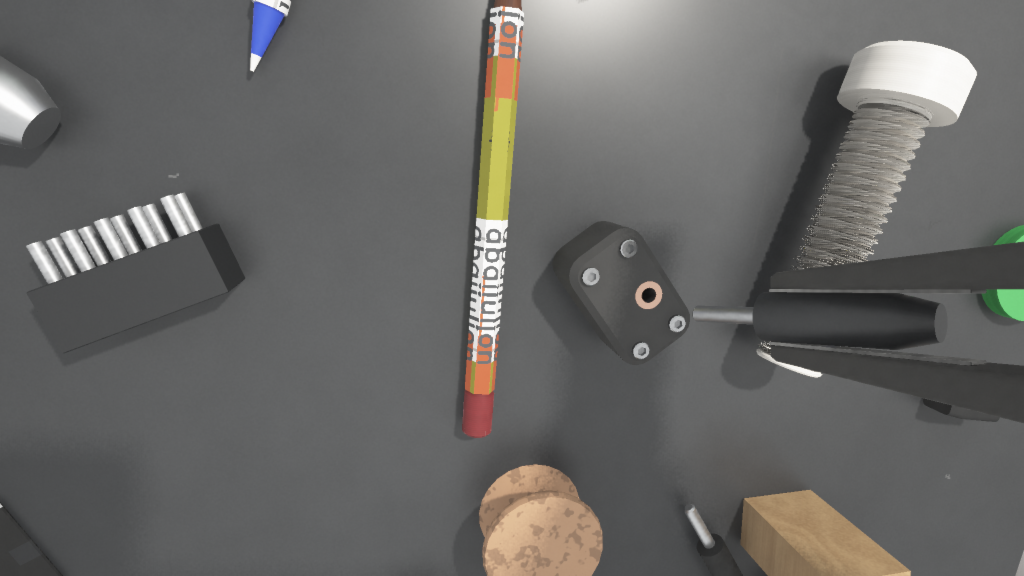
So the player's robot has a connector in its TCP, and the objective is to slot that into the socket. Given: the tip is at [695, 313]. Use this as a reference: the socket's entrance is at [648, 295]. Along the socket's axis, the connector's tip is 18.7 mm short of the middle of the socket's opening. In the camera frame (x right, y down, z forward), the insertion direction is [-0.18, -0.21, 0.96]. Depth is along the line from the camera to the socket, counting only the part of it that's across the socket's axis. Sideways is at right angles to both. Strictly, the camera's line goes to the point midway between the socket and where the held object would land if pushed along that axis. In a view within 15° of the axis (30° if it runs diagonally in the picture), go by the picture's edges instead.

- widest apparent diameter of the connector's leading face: 11 px
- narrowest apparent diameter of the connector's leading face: 7 px
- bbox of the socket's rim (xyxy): [641, 287, 656, 302]
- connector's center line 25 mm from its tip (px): [796, 317]
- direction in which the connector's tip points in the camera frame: [-0.62, 0.00, 0.78]
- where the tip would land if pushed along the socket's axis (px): [663, 296]
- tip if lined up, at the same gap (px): [679, 312]
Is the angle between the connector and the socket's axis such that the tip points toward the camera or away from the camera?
toward
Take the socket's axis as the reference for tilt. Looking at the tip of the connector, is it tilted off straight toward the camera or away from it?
Toward
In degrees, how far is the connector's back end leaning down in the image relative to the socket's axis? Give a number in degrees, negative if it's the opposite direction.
-22
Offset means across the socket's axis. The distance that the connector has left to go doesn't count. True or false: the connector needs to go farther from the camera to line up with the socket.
False
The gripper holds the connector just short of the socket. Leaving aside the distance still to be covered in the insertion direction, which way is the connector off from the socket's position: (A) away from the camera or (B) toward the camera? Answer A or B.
A
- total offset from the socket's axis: 4.3 mm
